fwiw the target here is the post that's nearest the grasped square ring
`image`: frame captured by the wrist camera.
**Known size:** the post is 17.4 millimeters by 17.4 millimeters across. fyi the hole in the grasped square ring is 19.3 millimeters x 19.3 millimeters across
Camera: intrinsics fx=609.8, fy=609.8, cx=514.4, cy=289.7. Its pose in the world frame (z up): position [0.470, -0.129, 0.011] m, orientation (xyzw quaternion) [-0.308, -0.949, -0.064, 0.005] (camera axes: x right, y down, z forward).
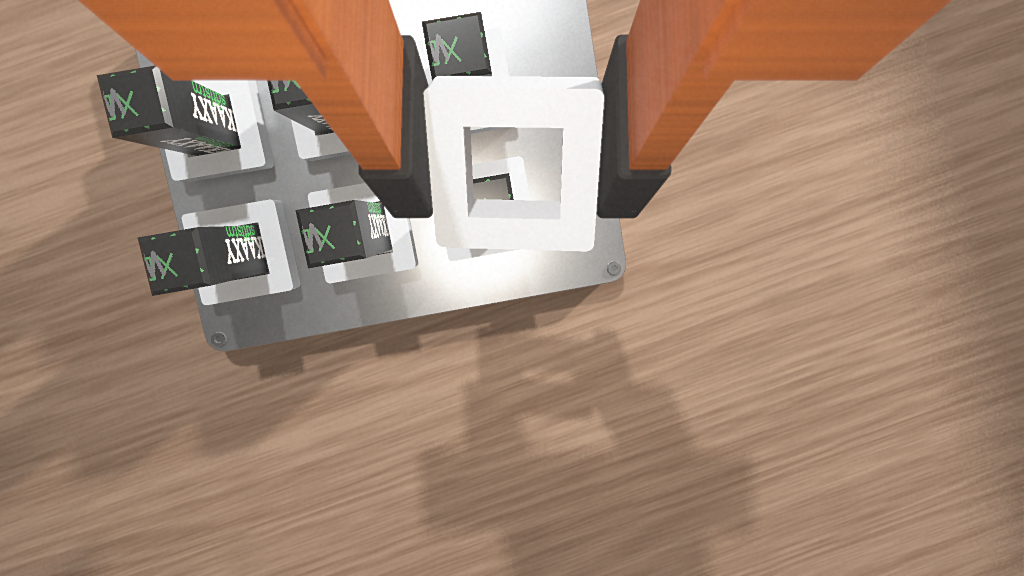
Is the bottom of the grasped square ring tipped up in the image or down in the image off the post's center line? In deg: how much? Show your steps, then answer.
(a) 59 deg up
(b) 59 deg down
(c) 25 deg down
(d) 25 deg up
Bottom at (516, 158)
10 mm back along its center line: (513, 175)
If it were straight, that would be at (519, 153)
The difference has a component of 21.9 px down in the image
At about 5.11 px/mm, that's 21.9 / 5.11 = 4.3 mm
Its rear end leans asin(4.3 / 10) = 25° that way, so its bottom points up in the image
Answer: d

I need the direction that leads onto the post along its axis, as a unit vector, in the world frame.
[0.00, 0.00, -1.00]

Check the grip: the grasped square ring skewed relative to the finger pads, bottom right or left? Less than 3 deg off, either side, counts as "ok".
Right

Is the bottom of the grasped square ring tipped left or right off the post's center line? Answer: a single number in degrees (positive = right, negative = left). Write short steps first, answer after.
Bottom at (516, 158)
10 mm back along its center line: (513, 175)
If it were straight, that would be at (519, 153)
The difference has a component of 5.8 px left
At about 5.02 px/mm, that's 5.8 / 5.02 = 1.2 mm
Its rear end leans asin(1.2 / 10) = 7° that way, so its bottom points right
Answer: 7

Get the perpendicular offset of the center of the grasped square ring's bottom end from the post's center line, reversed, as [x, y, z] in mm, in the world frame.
[11.0, 3.8, 0.0]

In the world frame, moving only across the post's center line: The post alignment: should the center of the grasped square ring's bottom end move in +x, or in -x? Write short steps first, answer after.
Move right ≈ -6.7 mm, along [-0.81, 0.59, 0.00]
Move down in the image ≈ 9.6 mm, along [0.59, 0.81, 0.00]
x: -6.7 × -0.81 + 9.6 × 0.59 = 11.1 mm
Answer: +x

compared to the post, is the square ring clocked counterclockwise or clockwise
clockwise

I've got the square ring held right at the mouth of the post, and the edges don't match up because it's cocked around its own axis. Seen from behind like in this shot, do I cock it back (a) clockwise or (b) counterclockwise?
b

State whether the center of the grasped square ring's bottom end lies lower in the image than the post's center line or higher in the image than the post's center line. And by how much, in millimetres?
9.6 mm higher

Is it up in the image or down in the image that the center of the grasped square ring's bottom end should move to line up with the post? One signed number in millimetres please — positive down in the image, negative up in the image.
9.6
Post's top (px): (485, 207)
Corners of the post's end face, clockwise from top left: (456, 186), (505, 178), (514, 227), (465, 236)
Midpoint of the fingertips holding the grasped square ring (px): (514, 160)
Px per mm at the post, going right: 3.4
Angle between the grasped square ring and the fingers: 40 deg
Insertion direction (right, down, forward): [-0.05, -0.12, 0.99]

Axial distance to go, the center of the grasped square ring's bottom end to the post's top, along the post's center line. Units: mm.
Can't tell exactly when looking along the axis: roughly 39 to 59 mm. A side view would settle it.
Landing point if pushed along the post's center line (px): (508, 174)
